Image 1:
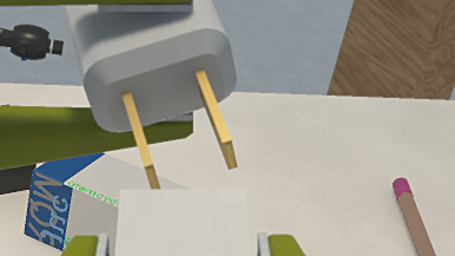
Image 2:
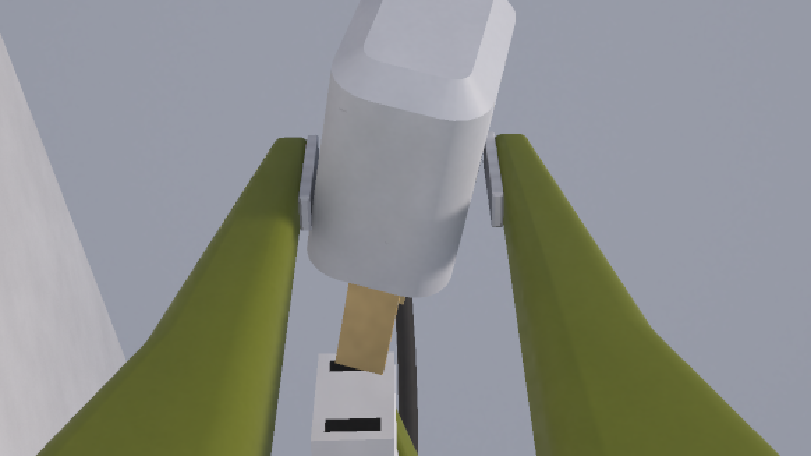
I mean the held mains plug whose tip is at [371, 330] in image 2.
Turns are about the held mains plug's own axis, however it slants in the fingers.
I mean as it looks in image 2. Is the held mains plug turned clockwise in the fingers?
Yes
